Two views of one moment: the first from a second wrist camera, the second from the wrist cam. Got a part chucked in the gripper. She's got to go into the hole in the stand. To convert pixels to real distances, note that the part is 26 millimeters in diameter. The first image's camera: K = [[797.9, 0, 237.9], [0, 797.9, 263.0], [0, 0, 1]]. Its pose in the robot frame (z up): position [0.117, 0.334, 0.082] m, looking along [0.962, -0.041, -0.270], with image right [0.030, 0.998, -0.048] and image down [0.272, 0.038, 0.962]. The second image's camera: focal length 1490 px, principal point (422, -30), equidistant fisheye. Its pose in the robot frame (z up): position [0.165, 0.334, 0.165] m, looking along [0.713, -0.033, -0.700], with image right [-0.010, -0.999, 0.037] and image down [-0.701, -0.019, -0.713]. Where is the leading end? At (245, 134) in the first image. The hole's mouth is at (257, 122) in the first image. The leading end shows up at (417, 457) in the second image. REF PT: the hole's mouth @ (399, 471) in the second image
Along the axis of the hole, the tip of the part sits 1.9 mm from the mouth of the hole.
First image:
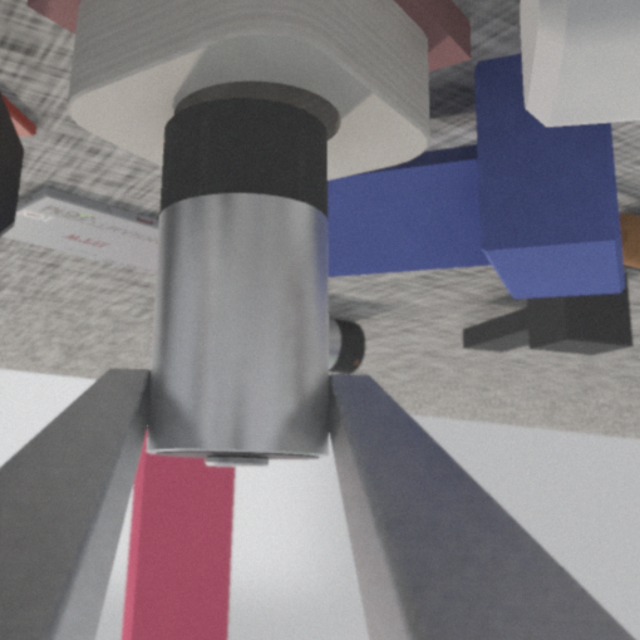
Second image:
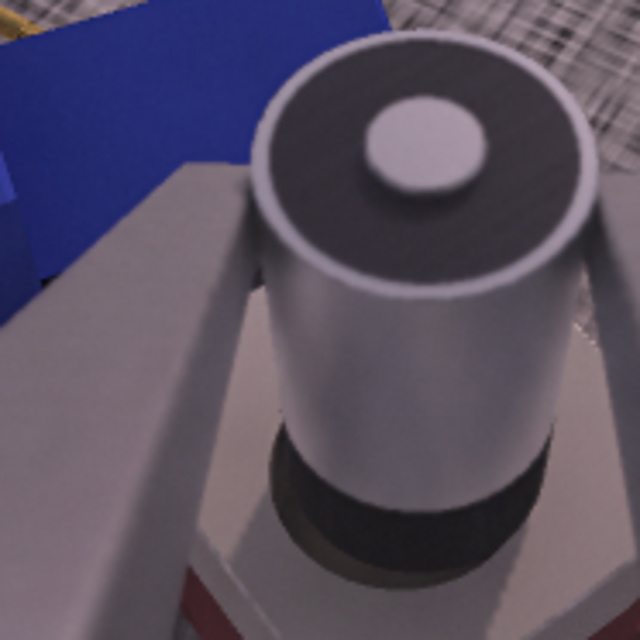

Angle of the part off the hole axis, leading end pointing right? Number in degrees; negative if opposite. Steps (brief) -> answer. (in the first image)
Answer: Leading end at (245, 134)
50 mm back along its center line: (237, 456)
If it were straight, that would be at (229, 456)
The difference has a component of 7.8 px right
At about 7.01 px/mm, that's 7.8 / 7.01 = 1.1 mm
Its tail end leans asin(1.1 / 50) = 1° that way, so its leading end points left
Answer: -1

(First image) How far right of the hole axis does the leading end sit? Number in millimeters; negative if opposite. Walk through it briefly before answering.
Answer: Leading end at (245, 134), hole at (257, 122)
Gap along the axis ≈ 1.9 mm
Pushed straight in, it lands at (246, 123)
Its miss has a component of 10.9 px left
Scale that way ≈ 6.26 px/mm
Offset = 10.9 / 6.26 = 1.7 mm
Answer: -1.7

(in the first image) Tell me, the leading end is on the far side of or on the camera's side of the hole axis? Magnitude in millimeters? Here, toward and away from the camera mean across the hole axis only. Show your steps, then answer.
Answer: The first image: leading end at (245, 134), hole at (257, 122)
The second image: leading end at (417, 457), hole at (399, 471)
Let g be the gap along the axis, d the offset away from the first image's camera, and s the offset to the right in the first image
s ≈ -1.7 mm
In the first image it looks 2.0 mm out along the axis: 0.9 g + 0.43 d = 2.0
In the second image it looks 1.4 mm out along the axis: 0.44 g + 0.9 d - 0.01 s = 1.4
Solving: g = 1.9 mm, d = 0.6 mm
Answer: Far side, 0.6 mm

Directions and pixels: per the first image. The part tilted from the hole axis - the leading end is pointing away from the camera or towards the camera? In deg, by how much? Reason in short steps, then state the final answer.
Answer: If it were straight, the part would be seen about 65° from end-on
It's seen about 65° from end-on
Its tail end leans 65 - 65 = 0°
Answer: 0°

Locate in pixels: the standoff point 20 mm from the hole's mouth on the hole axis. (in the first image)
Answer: (251, 241)

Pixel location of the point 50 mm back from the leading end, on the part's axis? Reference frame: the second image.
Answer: (425, 152)

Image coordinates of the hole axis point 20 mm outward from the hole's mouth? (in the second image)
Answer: (404, 374)

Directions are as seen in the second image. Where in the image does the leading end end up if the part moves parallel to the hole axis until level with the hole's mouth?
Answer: (416, 466)

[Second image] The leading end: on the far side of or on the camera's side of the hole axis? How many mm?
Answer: Far side, 0.7 mm
